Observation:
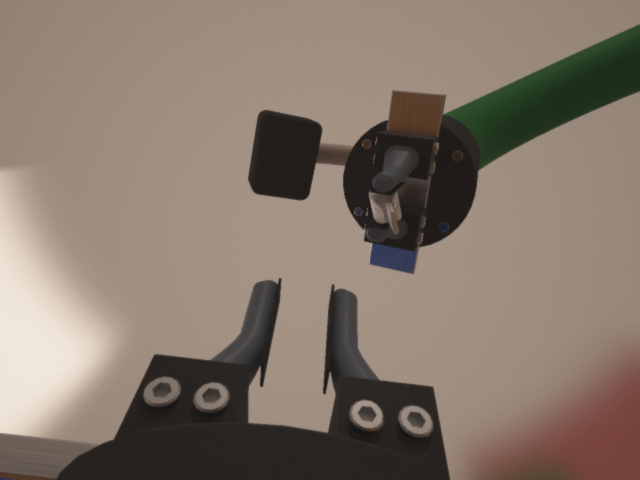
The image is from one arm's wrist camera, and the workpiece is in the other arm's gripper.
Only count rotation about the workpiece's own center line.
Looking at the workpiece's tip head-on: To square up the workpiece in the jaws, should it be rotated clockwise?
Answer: Yes
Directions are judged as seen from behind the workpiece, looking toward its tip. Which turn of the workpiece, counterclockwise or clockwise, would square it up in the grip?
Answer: Counterclockwise
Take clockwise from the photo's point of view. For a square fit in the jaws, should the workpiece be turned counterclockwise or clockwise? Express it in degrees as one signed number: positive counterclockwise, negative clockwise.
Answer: -19
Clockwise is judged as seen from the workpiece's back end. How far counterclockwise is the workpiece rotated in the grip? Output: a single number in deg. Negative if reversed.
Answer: -19
